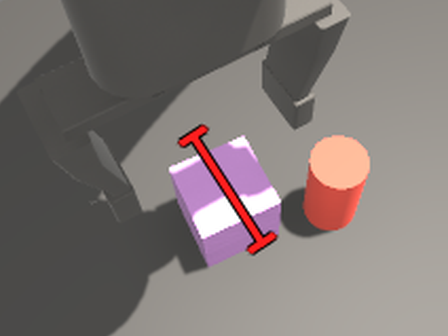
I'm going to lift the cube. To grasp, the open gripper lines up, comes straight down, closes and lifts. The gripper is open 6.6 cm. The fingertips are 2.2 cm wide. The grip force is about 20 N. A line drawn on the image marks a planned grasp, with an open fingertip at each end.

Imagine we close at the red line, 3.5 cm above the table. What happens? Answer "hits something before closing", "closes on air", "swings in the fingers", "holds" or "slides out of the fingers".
holds
